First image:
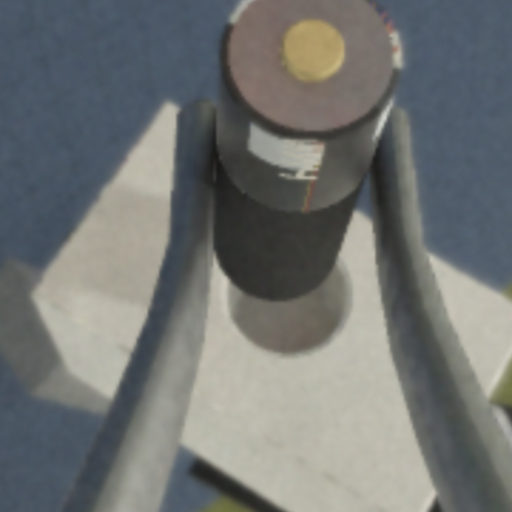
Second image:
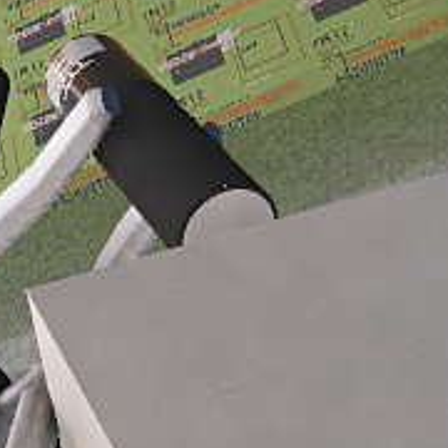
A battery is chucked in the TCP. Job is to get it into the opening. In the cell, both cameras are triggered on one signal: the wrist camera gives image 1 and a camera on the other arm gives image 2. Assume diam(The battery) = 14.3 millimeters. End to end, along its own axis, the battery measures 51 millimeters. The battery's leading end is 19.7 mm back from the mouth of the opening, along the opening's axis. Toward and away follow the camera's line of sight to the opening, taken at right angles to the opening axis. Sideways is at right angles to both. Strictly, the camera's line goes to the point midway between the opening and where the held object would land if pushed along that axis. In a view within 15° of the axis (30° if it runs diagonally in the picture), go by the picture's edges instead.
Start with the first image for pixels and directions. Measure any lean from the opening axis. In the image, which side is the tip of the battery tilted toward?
Left
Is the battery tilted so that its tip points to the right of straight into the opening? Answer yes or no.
no
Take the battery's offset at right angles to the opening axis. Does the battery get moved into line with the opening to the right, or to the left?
right
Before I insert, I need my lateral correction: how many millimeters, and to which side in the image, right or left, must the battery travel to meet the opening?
2.0 mm, right
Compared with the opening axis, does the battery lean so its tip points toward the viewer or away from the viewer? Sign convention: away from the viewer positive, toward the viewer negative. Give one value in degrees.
1
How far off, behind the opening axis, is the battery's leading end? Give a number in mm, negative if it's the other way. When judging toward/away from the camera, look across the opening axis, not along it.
0.3
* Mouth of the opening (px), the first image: (287, 292)
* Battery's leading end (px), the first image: (276, 240)
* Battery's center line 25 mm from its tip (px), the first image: (290, 163)
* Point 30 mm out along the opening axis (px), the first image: (297, 214)
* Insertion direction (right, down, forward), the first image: [-0.02, 0.39, 0.92]
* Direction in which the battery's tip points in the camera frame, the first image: [-0.04, 0.37, 0.93]
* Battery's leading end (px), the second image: (229, 235)
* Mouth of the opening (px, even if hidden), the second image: (282, 320)
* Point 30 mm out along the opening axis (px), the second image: (184, 196)
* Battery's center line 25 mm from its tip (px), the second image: (152, 149)
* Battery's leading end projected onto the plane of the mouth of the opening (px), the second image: (297, 320)
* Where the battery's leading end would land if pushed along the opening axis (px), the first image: (271, 289)
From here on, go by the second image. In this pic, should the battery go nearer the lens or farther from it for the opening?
Nearer
